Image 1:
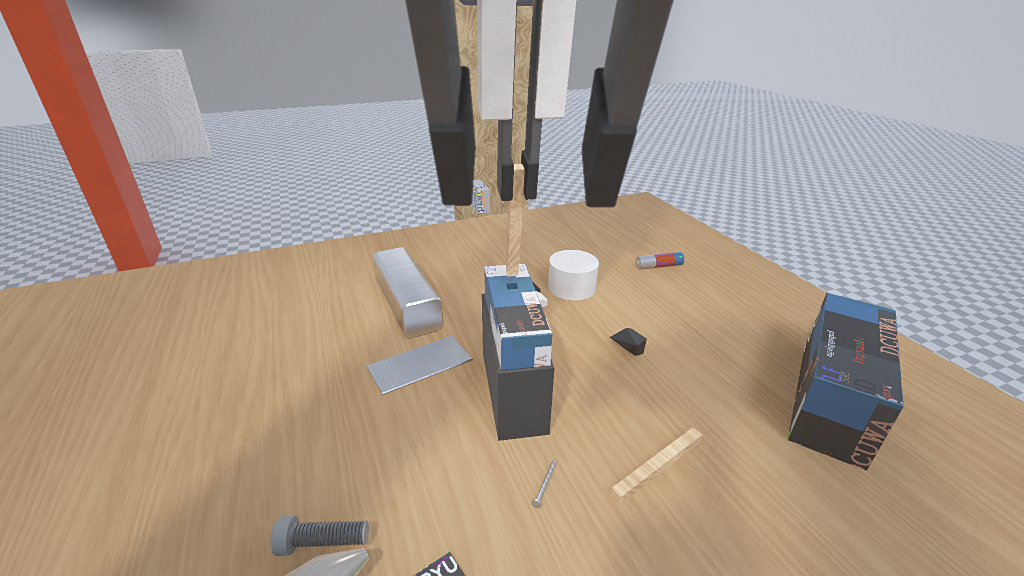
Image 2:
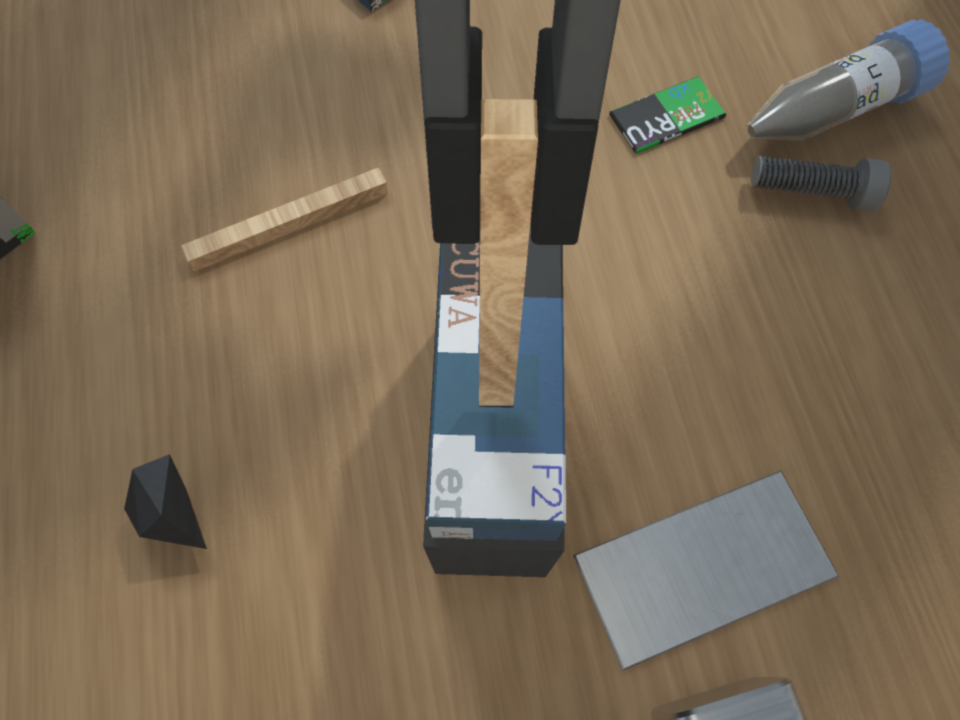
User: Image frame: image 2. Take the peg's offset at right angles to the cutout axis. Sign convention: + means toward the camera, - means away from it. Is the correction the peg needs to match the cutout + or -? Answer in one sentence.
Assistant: The correction is -.
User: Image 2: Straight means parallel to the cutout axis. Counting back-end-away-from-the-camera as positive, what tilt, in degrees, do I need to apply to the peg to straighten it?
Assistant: -8 degrees
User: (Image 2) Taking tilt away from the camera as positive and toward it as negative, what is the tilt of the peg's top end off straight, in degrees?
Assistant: +8°
